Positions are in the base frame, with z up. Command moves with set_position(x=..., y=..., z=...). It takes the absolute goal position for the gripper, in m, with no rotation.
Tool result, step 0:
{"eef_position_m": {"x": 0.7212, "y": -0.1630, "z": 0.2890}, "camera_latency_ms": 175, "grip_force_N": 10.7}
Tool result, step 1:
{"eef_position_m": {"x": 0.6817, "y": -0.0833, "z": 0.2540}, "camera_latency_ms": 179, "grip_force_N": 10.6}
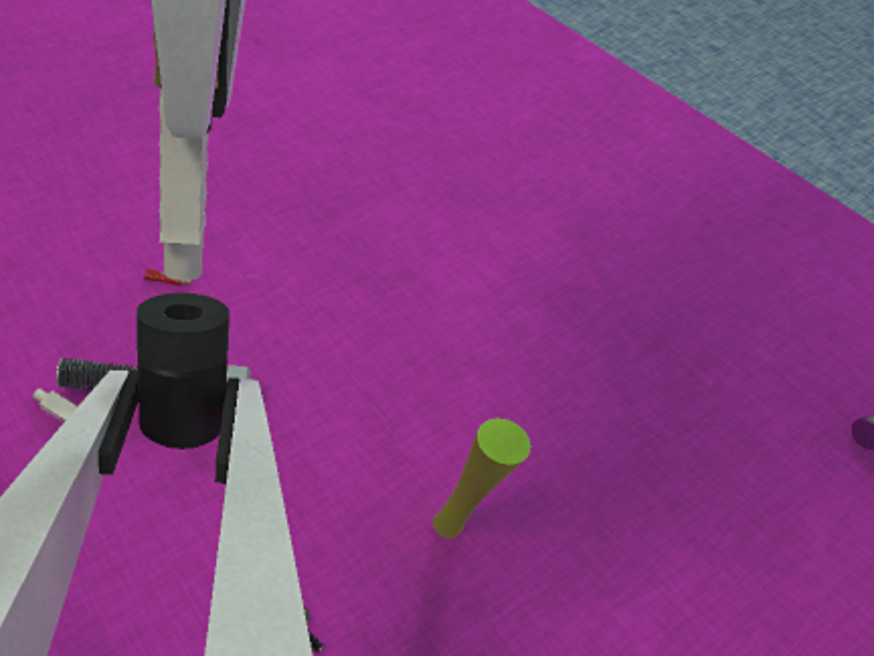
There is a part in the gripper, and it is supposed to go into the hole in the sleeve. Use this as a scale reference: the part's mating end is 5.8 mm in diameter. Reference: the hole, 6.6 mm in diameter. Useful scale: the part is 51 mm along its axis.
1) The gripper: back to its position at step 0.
set_position(x=0.7212, y=-0.1630, z=0.2890)
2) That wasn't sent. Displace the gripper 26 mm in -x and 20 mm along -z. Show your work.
Now at {"x": 0.6817, "y": -0.0833, "z": 0.2540}
Move by {"x": -0.0260, "y": 0.0000, "z": -0.0200}
x: 0.6817 - 0.0260 = 0.6557
y: -0.0833 + 0.0000 = -0.0833
z: 0.2540 - 0.0200 = 0.2340
=> set_position(x=0.6557, y=-0.0833, z=0.2340)
